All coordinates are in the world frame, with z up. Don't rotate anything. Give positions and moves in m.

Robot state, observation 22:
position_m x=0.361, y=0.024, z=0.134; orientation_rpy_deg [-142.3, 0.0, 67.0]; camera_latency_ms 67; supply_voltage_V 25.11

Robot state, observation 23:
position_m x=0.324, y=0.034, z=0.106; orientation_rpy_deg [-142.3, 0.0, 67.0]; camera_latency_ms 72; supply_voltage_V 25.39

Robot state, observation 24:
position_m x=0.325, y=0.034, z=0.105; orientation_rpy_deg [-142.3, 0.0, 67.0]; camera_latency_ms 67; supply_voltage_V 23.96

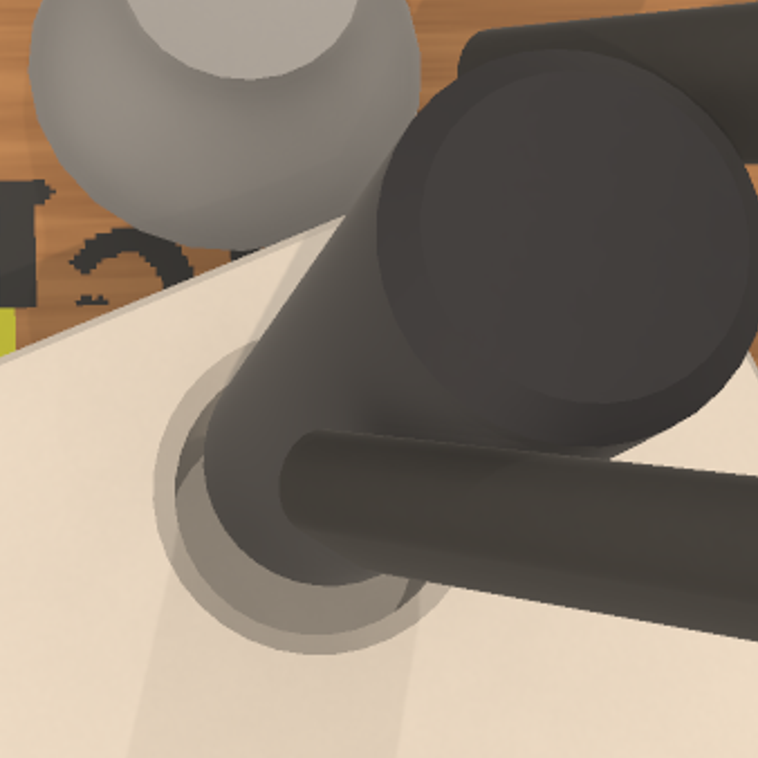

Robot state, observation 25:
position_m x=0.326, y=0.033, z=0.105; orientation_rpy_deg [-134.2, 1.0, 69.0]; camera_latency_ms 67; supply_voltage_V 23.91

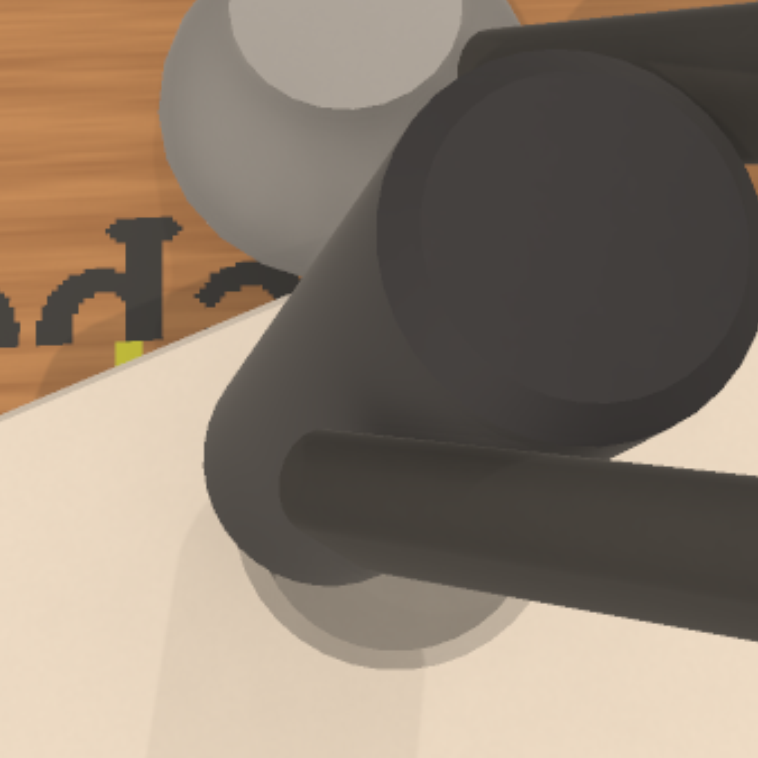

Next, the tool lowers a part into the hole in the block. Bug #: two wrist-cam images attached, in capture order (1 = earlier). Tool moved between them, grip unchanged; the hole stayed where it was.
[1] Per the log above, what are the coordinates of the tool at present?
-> x=0.326, y=0.033, z=0.105
